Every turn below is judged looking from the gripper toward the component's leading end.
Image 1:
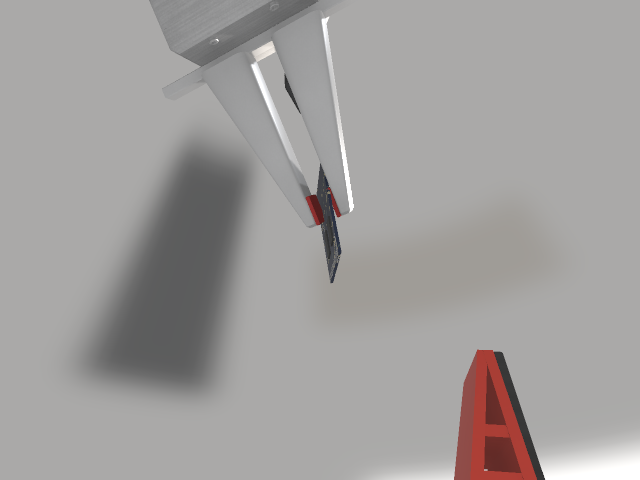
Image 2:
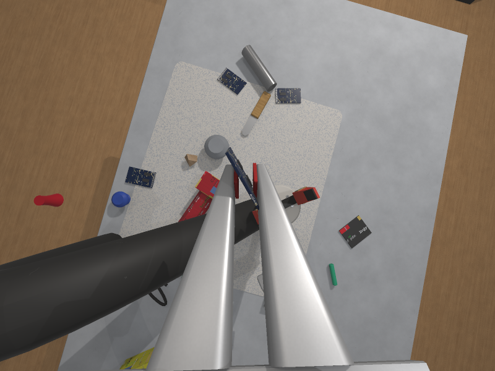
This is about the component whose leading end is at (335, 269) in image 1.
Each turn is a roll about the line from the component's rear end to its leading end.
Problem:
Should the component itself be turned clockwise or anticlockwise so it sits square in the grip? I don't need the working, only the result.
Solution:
Clockwise
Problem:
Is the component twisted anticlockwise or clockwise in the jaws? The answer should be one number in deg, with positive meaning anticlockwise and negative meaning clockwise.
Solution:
+28
